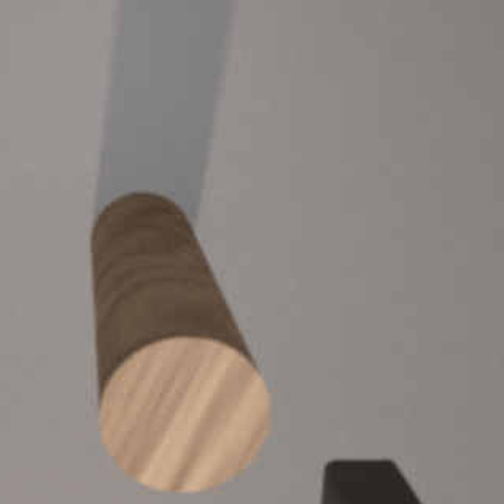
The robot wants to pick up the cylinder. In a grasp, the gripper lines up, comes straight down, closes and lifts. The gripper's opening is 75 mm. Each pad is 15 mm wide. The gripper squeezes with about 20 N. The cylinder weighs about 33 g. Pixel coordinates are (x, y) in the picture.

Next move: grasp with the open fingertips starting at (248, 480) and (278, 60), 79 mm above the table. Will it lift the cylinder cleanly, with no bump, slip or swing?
No.
